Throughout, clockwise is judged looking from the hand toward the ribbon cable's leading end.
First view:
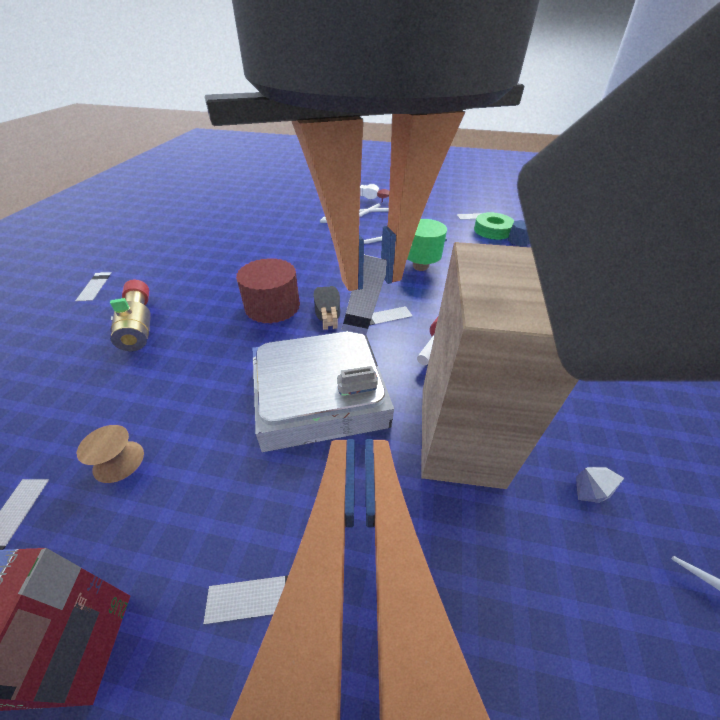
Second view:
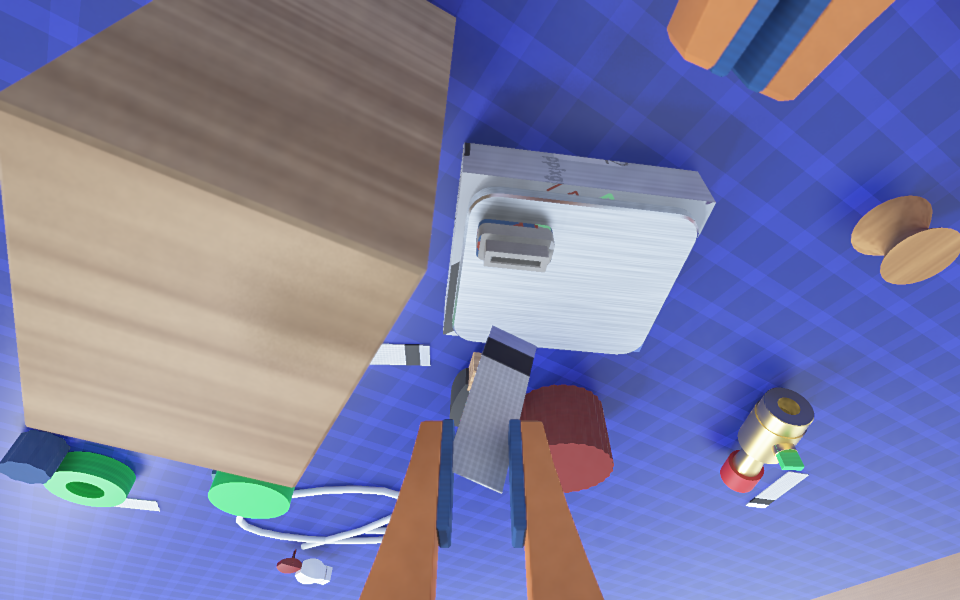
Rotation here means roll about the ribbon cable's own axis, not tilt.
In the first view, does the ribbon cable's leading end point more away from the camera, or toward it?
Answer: away
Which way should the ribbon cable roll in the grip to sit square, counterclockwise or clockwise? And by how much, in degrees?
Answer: 22° counterclockwise
